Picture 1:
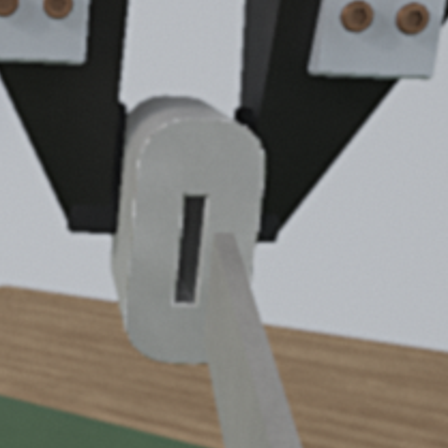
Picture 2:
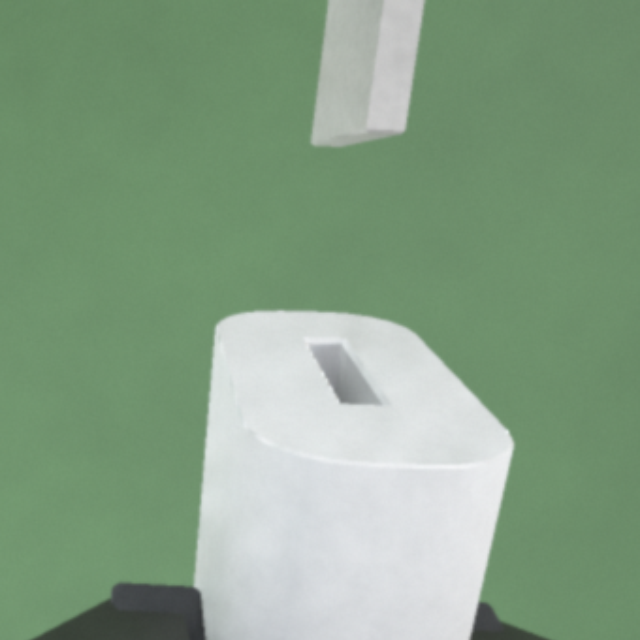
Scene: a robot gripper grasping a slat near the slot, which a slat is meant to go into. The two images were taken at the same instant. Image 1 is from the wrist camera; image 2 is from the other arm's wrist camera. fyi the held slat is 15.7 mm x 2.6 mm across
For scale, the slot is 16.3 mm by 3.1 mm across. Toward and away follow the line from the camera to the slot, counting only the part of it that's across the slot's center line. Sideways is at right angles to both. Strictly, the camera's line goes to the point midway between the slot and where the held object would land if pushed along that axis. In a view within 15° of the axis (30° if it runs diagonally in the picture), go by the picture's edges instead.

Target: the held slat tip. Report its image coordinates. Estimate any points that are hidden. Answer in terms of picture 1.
(218, 288)
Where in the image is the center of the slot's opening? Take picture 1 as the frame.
(190, 251)
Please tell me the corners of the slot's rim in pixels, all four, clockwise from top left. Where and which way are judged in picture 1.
(185, 196), (206, 197), (195, 304), (174, 303)
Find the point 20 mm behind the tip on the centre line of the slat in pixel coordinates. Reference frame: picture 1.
(235, 357)
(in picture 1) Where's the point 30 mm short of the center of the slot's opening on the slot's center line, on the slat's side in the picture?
(222, 307)
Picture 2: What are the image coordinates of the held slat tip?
(352, 140)
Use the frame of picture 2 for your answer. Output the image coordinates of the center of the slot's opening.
(342, 367)
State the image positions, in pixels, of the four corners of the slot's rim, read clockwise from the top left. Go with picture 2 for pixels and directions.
(306, 338), (342, 339), (386, 403), (343, 402)
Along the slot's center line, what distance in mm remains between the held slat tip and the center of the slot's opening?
18 mm
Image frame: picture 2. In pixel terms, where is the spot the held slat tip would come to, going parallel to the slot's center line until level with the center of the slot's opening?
(322, 364)
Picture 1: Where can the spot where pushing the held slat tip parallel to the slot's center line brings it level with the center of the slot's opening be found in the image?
(199, 256)
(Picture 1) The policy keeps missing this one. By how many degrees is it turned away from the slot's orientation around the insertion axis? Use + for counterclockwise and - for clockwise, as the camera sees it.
3°
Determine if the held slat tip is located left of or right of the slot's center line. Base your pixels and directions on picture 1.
right
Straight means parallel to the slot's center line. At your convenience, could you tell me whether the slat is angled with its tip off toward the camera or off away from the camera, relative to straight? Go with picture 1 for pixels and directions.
Toward
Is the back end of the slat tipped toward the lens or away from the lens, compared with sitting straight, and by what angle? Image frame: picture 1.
Away from the lens, 6°
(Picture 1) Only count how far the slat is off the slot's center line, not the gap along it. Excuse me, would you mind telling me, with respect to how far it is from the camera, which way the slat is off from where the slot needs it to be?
Too far from the camera
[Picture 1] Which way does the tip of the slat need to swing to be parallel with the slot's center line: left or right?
left
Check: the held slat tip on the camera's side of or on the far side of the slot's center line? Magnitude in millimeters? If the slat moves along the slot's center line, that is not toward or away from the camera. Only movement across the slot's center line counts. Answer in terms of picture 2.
0 mm
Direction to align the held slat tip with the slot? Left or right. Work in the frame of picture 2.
right
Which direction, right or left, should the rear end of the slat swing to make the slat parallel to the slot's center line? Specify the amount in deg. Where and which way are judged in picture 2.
0°
